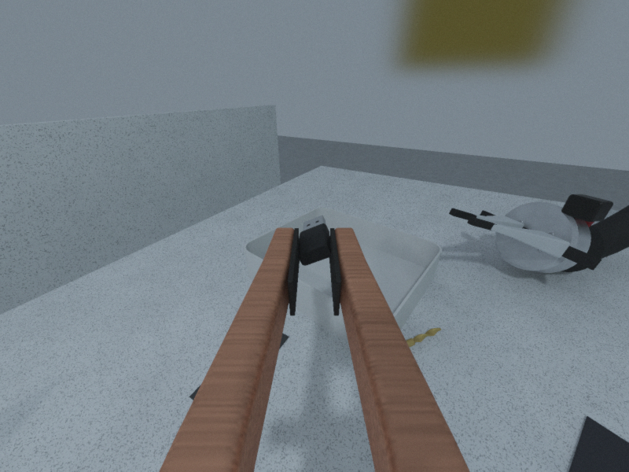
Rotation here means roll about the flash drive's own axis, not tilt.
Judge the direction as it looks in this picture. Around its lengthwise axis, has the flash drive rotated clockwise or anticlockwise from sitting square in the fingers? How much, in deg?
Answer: 24° anticlockwise

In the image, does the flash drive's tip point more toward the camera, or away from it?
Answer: Away
